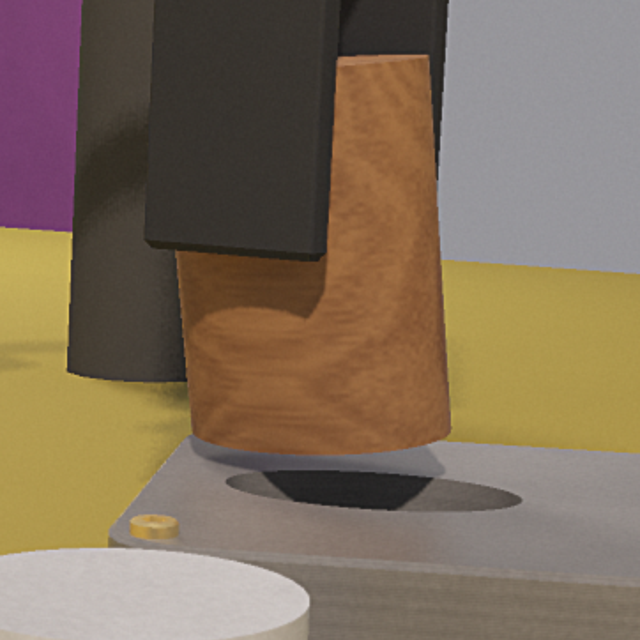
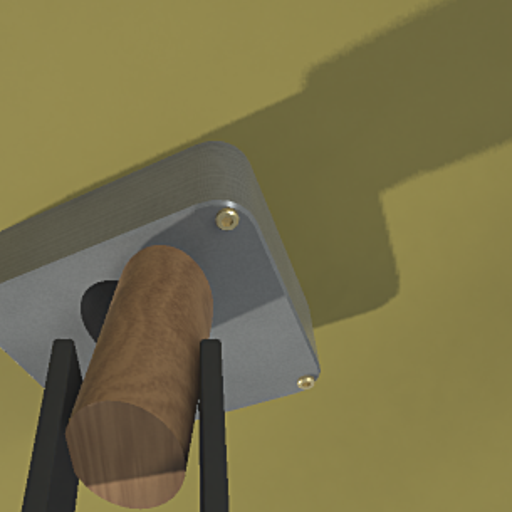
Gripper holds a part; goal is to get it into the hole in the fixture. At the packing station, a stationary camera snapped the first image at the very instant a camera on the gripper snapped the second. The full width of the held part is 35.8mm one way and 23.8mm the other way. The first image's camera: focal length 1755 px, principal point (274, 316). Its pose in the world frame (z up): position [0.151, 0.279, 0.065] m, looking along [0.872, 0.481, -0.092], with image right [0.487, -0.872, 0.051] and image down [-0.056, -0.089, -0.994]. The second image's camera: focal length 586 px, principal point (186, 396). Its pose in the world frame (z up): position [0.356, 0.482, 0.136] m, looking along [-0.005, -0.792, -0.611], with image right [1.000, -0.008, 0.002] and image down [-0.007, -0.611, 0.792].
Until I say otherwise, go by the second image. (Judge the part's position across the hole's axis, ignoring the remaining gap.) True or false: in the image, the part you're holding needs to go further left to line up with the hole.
True

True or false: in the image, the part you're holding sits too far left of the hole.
False

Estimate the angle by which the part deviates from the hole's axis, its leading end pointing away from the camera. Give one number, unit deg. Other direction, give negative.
2.9

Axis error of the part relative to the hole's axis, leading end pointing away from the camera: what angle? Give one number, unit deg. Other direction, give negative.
2.9

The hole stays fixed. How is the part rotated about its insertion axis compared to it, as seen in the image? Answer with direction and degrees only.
clockwise 25.0 degrees

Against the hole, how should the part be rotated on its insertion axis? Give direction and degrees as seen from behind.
Anticlockwise 25.0°

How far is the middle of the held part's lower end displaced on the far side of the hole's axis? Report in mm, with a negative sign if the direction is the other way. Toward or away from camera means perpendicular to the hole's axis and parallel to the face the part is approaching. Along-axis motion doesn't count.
-13.4

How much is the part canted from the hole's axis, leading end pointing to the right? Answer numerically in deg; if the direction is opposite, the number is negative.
8.7

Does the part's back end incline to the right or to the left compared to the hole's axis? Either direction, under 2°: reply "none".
left
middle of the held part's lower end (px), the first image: (318, 428)
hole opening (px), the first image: (373, 489)
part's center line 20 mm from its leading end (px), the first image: (307, 275)
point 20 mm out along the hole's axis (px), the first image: (382, 325)
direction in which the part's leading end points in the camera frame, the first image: [0.08, 0.98, 0.19]
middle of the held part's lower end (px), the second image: (165, 306)
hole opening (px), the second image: (132, 328)
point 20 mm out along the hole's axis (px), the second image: (128, 387)
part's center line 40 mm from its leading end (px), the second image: (132, 434)
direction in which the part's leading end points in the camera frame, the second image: [0.14, -0.74, 0.65]
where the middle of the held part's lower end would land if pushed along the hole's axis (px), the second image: (165, 293)
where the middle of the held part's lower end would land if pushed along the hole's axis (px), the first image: (316, 466)

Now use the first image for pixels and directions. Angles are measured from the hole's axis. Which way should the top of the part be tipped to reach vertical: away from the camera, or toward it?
away
